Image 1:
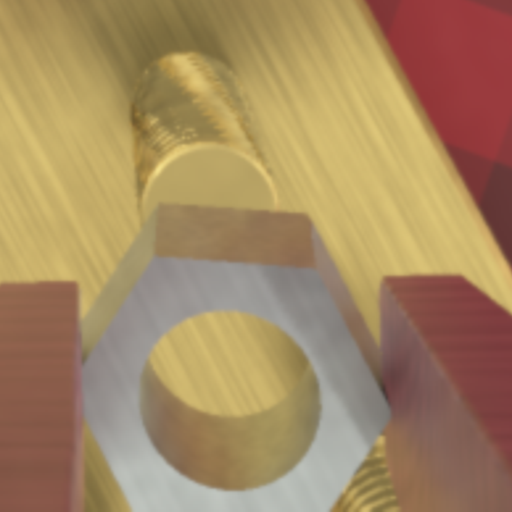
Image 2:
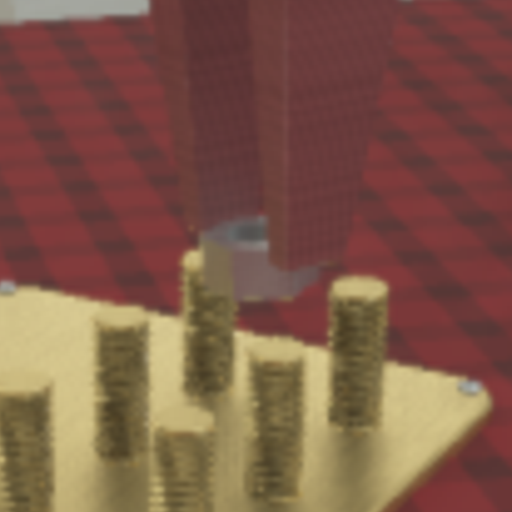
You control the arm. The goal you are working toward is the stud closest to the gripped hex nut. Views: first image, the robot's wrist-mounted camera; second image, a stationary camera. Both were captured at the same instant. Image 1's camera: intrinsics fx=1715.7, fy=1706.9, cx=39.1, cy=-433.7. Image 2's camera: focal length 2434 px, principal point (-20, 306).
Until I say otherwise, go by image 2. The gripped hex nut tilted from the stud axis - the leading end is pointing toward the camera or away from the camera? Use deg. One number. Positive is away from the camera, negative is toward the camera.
-2

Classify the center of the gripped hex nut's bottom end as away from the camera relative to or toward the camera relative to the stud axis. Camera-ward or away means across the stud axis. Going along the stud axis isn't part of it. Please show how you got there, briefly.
Image 2: leading end at (261, 283), stud at (276, 348)
Image 1: leading end at (228, 333), stud at (210, 213)
Let g be the gap along the axis, d the offset away from image 2's camera, and s the offset to the right in image 2
s ≈ -2.6 mm
In image 2 it looks 10.0 mm out along the axis: 0.92 g + 0.38 d = 10.0
In image 1 it looks 7.0 mm out along the axis: 0.34 g - 0.69 d - 0.64 s = 7.0
Solving: g = 11.7 mm, d = -2.0 mm
Final answer: Toward
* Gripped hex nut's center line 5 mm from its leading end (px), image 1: (228, 371)
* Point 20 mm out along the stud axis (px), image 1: (236, 335)
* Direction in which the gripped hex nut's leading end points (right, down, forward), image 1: [0.10, -0.01, 0.99]
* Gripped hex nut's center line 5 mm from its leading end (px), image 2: (259, 253)
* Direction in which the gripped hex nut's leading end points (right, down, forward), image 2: [0.09, 0.94, 0.32]
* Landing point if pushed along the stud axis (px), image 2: (260, 353)
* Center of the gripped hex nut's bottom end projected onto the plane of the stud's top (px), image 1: (213, 262)
